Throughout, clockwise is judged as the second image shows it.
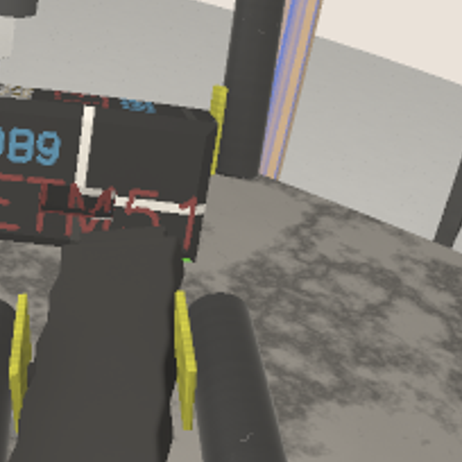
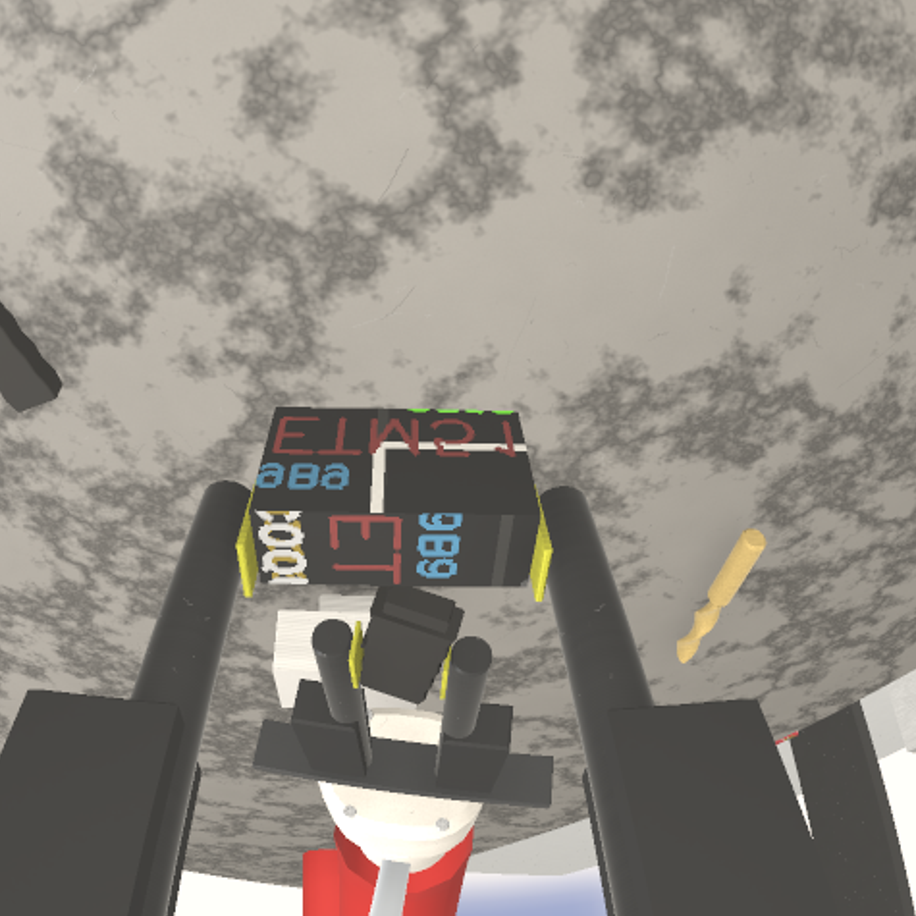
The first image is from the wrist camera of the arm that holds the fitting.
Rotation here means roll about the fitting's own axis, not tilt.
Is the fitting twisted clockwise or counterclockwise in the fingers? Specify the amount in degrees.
10° clockwise
